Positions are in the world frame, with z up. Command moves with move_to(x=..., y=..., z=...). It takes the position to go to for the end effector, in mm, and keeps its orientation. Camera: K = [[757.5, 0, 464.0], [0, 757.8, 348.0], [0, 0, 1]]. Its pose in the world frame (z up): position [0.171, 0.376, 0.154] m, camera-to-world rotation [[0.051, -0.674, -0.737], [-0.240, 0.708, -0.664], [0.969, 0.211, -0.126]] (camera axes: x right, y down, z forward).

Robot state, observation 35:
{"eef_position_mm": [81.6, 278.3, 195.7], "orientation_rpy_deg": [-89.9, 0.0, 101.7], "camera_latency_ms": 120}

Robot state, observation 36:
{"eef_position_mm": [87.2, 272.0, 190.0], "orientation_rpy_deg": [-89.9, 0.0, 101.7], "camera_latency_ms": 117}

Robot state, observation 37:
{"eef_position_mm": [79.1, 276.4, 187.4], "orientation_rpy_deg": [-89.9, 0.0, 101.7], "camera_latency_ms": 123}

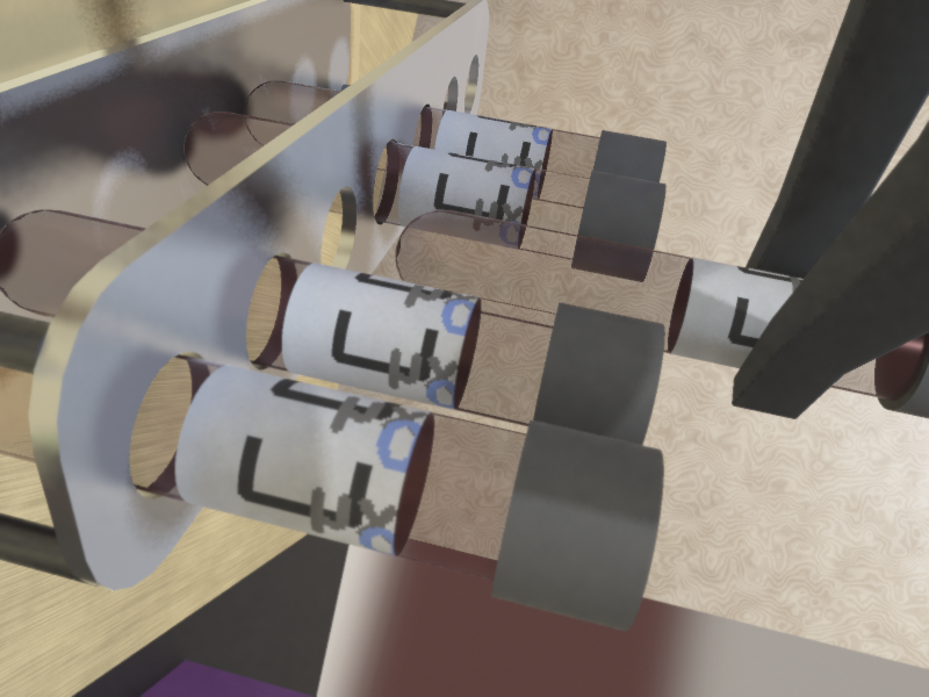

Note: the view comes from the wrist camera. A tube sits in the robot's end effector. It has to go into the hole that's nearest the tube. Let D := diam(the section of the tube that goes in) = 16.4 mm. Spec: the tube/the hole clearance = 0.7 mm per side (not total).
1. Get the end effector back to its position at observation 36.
move_to(x=87.2, y=272.0, z=190.0)
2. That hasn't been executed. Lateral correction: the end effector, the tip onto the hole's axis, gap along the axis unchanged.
move_to(x=79.0, y=276.2, z=187.4)
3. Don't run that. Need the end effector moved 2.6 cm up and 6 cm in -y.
move_to(x=79.1, y=216.4, z=213.4)
